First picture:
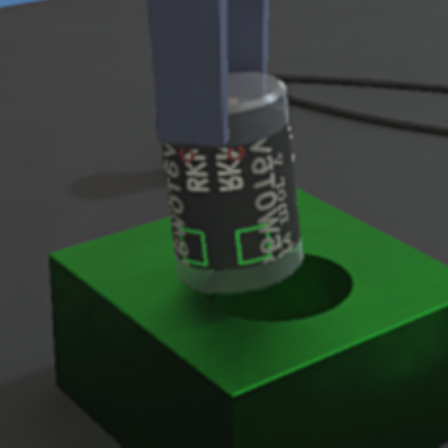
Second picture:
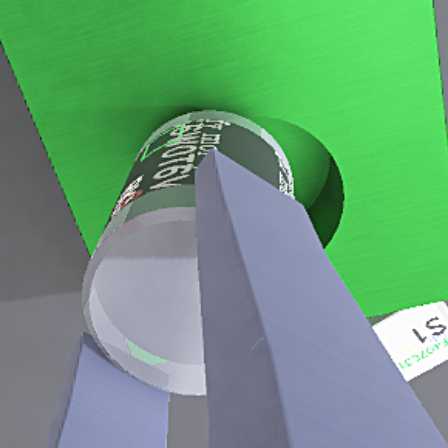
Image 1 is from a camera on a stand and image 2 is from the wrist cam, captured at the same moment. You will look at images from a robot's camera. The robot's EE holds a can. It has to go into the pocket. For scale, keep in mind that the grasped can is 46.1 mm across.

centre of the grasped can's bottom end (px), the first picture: [240, 267]
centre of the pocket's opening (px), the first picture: [279, 284]
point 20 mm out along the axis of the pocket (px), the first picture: [278, 234]
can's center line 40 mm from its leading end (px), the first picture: [229, 166]
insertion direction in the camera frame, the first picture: [-0.02, 0.97, 0.24]
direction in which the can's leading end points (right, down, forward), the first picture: [0.07, 0.97, 0.22]
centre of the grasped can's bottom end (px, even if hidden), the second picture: [212, 188]
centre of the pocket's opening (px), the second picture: [252, 204]
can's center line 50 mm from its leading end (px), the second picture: [197, 269]
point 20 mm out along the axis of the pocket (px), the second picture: [256, 236]
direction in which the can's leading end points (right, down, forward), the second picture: [0.07, -0.51, 0.86]
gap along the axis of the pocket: 6 mm
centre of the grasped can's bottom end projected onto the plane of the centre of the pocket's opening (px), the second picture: [212, 179]
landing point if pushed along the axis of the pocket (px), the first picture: [241, 281]
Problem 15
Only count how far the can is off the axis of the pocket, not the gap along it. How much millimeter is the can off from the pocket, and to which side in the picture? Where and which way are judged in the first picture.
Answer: 14 mm to the left
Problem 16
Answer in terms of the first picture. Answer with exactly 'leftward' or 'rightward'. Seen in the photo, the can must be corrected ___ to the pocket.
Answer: rightward
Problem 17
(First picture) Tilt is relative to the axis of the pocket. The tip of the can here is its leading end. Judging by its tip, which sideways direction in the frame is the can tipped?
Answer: Right
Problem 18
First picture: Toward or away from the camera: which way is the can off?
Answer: Away from the camera
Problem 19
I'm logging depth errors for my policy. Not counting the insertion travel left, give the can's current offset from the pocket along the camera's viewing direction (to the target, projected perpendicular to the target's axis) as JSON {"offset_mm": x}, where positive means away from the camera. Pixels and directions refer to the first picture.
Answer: {"offset_mm": 4}
